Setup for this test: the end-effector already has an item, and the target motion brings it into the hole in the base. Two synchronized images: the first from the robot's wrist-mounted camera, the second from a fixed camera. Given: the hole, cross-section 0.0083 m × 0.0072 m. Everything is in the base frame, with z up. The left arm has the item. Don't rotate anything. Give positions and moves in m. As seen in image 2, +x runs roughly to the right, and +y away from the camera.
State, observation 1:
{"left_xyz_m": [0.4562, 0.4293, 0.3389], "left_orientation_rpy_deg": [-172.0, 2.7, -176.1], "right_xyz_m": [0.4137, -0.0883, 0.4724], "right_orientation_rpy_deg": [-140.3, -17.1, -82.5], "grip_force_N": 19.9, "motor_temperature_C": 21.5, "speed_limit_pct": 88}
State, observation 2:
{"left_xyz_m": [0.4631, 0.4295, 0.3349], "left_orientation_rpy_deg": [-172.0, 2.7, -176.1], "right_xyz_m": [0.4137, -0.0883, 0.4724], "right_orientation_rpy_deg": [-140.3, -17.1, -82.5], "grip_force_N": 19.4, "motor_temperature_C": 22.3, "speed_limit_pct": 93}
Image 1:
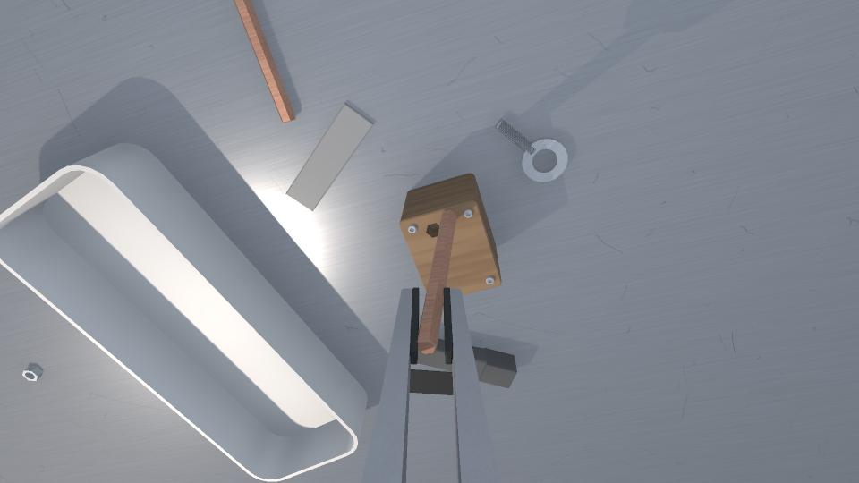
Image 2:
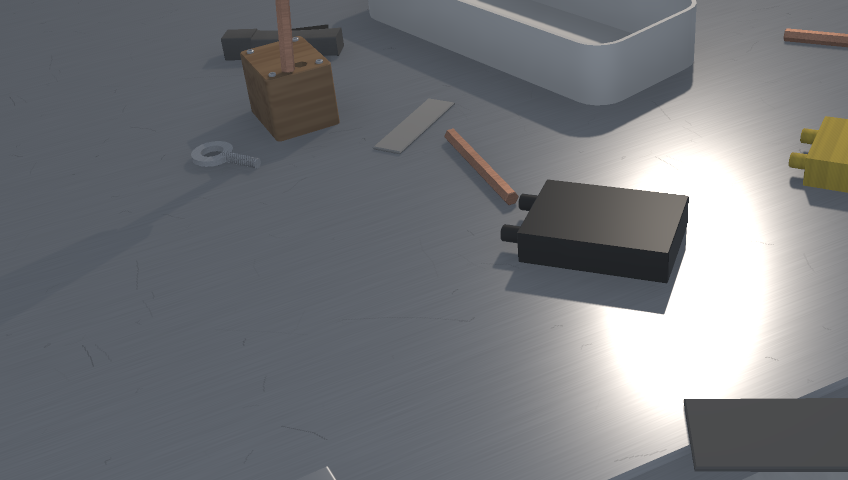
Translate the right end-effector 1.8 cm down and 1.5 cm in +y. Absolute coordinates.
[0.4137, -0.0733, 0.4544]
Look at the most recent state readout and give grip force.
19.4 N
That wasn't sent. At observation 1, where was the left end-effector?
[0.4562, 0.4293, 0.3389]
